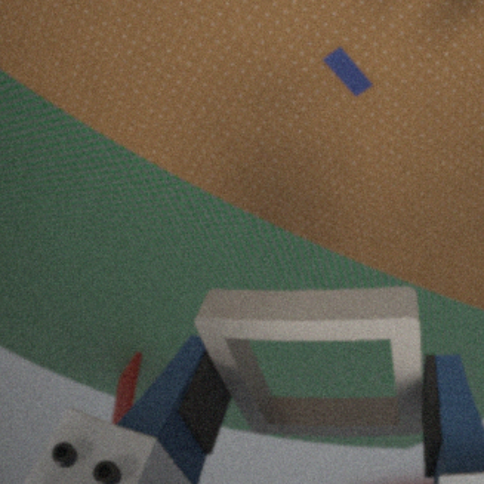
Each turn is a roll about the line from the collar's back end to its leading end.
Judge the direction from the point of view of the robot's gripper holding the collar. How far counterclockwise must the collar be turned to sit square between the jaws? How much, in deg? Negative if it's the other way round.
-4
